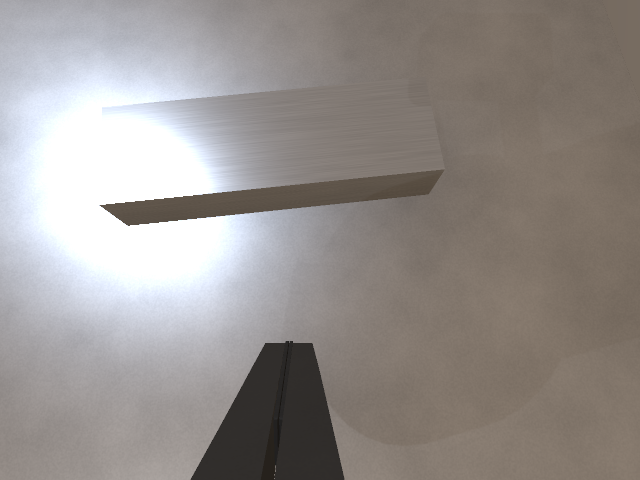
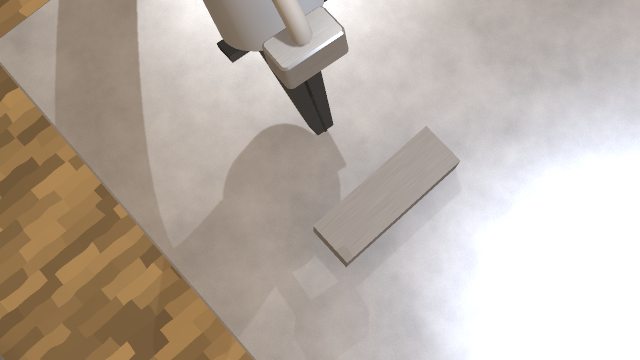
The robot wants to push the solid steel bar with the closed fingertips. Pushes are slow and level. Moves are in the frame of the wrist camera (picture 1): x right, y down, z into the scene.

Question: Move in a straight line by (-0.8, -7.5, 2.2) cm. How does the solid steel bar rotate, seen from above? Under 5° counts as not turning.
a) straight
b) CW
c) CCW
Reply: a

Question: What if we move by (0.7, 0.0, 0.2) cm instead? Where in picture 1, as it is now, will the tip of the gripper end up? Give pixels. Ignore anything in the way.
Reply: (310, 357)
